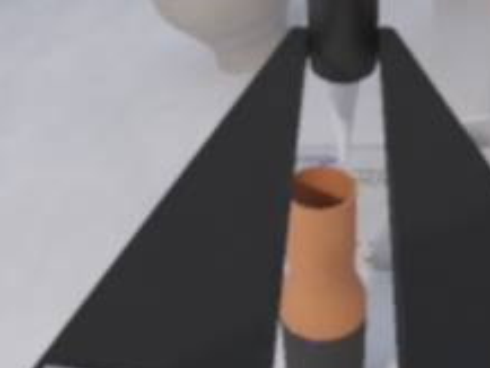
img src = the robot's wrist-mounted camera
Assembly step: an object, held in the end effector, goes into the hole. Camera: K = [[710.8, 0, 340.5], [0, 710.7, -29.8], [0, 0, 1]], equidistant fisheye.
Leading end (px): (343, 158)
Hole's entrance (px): (319, 187)
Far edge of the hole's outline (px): (320, 167)
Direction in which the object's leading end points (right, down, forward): [0.01, 0.86, 0.50]
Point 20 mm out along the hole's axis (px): (318, 126)
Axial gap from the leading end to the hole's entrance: 8.3 mm
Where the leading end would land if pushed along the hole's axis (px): (343, 182)
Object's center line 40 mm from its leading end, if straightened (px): (343, 19)
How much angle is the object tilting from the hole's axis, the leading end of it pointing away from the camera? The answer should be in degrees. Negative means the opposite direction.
6
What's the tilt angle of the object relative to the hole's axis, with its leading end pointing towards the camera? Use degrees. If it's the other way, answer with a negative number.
-6
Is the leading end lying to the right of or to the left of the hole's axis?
Right
